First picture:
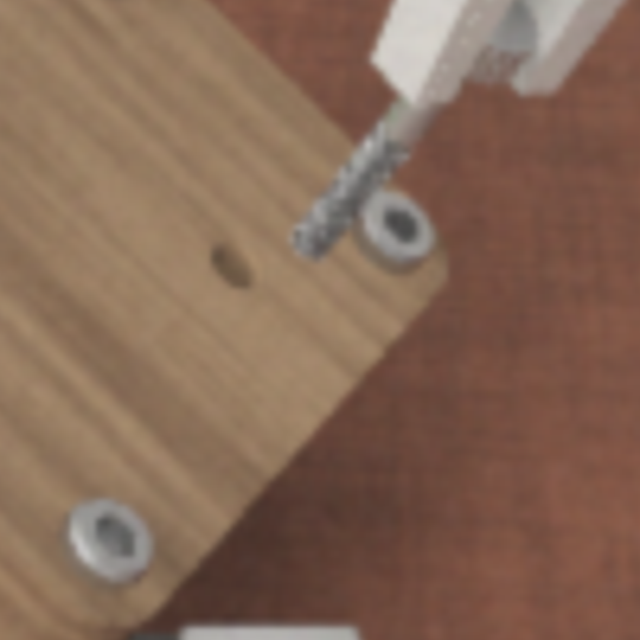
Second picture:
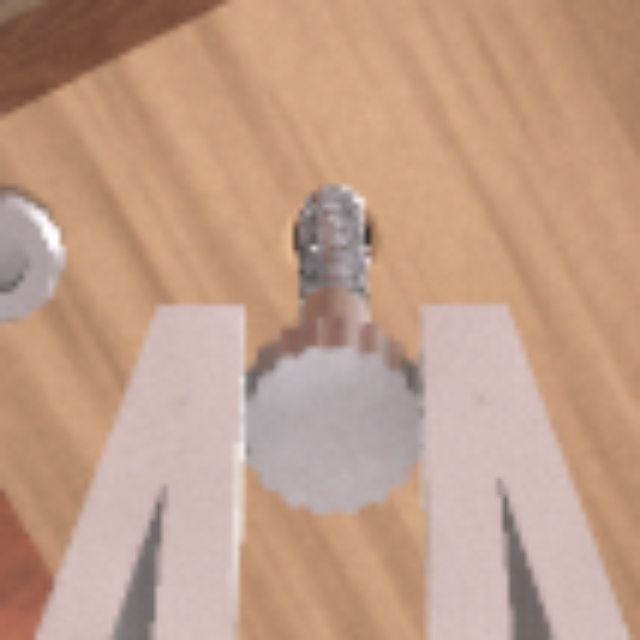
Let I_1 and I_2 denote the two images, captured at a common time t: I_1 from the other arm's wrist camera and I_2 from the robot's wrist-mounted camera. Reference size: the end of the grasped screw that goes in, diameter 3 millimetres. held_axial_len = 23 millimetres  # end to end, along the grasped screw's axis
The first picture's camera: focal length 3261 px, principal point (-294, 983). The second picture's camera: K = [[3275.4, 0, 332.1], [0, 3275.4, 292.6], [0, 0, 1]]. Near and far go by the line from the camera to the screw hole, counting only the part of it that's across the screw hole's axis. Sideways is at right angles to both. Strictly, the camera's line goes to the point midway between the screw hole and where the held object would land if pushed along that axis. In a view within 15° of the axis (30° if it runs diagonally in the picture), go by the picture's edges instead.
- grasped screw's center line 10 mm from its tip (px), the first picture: (386, 148)
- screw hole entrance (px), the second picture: (331, 239)
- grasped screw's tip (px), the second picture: (332, 214)
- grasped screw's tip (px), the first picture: (307, 246)
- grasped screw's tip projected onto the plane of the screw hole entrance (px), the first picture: (254, 300)
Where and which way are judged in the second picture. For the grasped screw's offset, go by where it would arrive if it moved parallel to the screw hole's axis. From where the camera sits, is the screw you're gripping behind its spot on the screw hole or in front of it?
In front
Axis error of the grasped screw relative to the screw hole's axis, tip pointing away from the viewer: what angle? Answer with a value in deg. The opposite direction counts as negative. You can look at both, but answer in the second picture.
-6
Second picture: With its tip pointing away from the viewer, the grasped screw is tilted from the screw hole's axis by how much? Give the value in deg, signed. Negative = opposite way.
-6
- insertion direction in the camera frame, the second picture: [-0.01, -0.29, 0.96]
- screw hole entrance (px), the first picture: (236, 264)
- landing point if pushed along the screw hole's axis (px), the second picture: (332, 176)
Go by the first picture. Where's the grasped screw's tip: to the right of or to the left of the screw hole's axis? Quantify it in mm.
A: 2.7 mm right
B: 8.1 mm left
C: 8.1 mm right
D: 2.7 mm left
A
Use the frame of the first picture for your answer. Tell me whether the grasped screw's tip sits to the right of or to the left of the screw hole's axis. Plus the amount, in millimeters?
2.7 mm right
